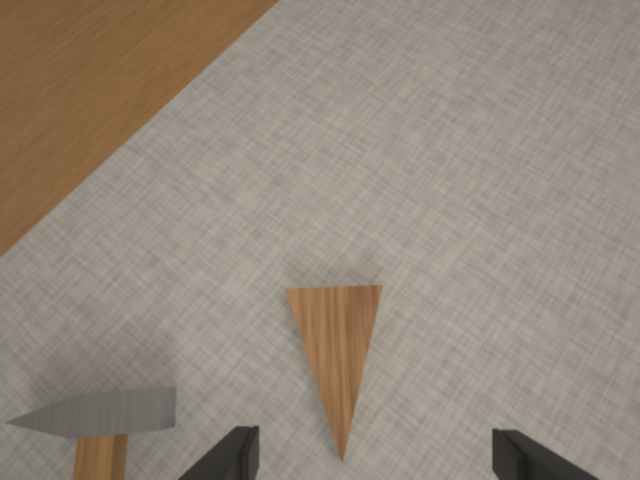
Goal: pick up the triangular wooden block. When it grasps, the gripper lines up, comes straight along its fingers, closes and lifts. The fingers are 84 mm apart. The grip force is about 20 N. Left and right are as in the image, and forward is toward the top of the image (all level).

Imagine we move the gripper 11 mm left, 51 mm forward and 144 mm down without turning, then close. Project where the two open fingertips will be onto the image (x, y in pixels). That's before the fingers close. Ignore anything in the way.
(281, 344) and (393, 345)

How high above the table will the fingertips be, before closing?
16 mm

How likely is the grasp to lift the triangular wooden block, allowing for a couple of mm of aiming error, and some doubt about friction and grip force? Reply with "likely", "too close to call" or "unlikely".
unlikely
